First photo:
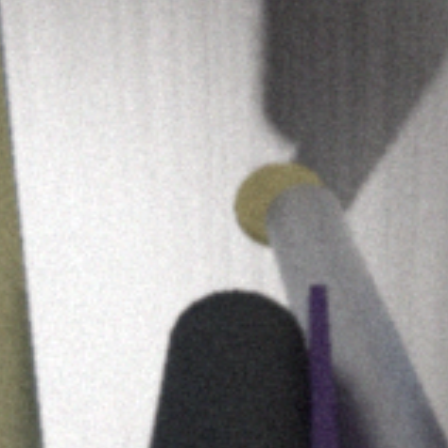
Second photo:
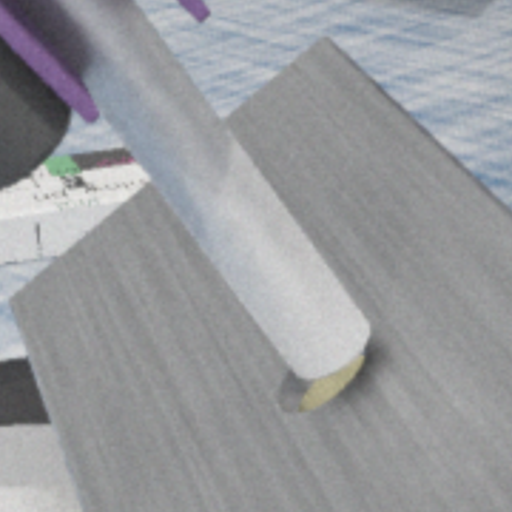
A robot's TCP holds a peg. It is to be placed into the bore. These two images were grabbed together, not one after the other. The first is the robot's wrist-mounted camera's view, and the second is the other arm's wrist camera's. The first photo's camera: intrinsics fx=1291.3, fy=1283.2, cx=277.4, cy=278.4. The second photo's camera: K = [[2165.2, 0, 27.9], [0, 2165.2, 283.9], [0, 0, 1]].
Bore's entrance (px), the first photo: (280, 206)
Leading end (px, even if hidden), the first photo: (302, 217)
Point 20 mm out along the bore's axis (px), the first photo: (298, 338)
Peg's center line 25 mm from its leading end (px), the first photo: (368, 394)
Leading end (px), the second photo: (336, 354)
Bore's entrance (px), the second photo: (320, 373)
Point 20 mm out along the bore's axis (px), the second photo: (118, 141)
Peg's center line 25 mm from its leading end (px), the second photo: (103, 37)
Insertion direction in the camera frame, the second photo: [0.63, 0.68, 0.36]
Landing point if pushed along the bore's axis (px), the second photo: (342, 361)
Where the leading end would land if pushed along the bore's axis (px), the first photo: (302, 213)

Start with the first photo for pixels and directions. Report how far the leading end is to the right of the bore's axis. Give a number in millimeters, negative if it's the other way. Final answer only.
1.4

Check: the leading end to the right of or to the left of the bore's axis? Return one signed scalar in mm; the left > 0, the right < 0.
-1.4

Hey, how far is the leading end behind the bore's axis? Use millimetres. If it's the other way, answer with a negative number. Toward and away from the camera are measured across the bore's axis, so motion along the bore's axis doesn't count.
0.8

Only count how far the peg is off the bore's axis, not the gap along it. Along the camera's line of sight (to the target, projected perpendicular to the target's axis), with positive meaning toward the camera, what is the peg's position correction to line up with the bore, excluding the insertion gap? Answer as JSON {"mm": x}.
{"mm": 0.8}

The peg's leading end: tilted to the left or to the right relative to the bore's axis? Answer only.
Left

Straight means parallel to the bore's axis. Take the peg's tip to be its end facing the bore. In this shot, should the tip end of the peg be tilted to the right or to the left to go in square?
It should be tilted to the right.

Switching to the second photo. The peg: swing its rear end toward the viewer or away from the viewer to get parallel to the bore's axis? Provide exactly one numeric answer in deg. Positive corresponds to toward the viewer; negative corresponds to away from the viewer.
0.0
